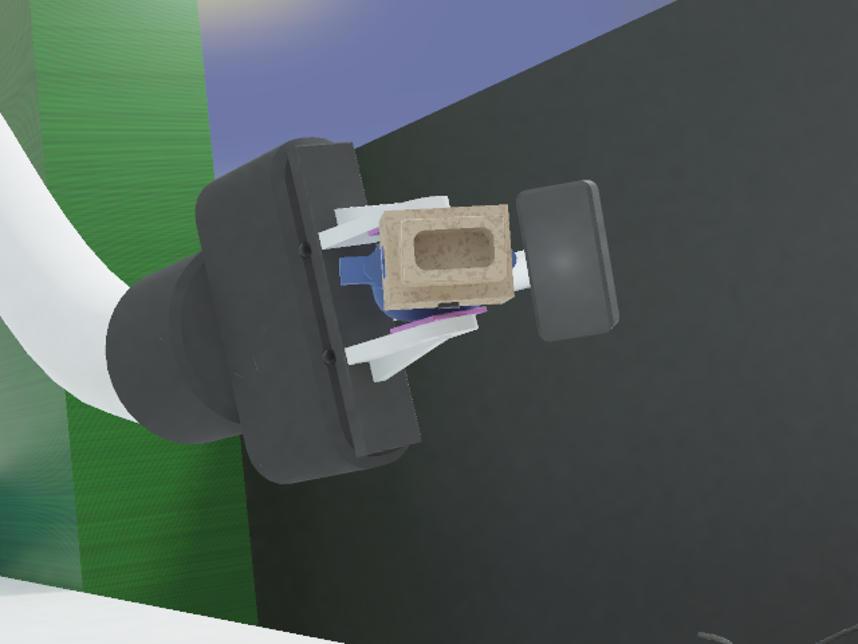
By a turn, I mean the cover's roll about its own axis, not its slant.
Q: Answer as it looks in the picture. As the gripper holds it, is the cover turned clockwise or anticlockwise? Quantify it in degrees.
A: clockwise, 9 degrees
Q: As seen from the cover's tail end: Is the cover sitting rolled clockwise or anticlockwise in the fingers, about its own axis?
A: anticlockwise
